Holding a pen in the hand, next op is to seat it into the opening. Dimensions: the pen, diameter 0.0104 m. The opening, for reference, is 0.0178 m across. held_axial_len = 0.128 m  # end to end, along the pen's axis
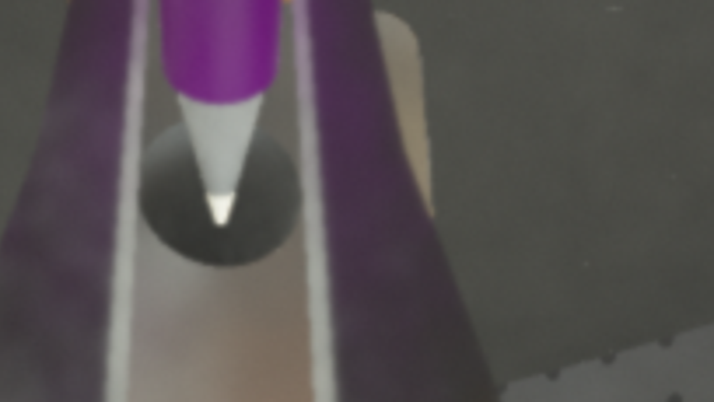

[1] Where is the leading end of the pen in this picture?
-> x=220, y=220
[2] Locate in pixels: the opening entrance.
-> x=220, y=189
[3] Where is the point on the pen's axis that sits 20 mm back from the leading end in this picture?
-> x=220, y=95
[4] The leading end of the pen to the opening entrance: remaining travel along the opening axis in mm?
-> 1 mm
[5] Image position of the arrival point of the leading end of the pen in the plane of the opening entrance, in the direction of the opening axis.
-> x=218, y=224
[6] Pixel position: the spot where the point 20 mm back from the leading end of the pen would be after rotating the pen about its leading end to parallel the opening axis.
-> x=255, y=135
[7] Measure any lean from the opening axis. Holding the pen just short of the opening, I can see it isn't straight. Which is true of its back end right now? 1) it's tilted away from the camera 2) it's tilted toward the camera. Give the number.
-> 1
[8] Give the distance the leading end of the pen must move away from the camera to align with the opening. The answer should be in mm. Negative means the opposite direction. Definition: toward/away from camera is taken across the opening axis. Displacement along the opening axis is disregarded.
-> 4
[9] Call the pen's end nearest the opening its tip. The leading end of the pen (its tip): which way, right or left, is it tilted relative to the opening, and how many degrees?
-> Right, 12°
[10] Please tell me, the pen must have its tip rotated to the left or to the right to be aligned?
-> To the left.
